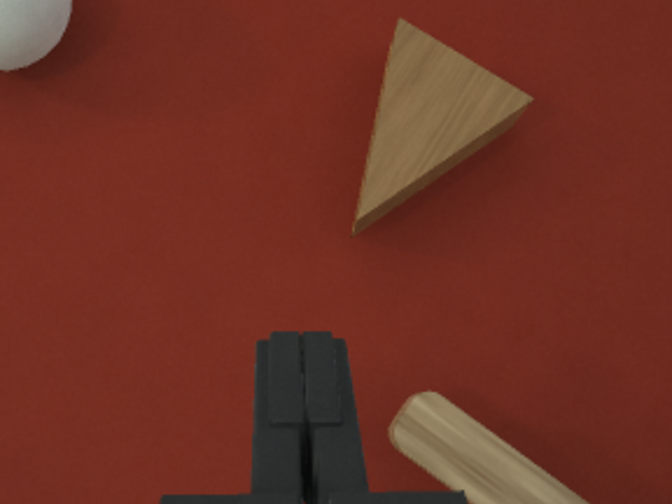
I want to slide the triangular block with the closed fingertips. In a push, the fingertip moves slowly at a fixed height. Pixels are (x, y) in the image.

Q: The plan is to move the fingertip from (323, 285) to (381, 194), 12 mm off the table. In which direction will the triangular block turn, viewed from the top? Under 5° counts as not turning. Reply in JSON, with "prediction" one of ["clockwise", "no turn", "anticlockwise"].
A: {"prediction": "no turn"}
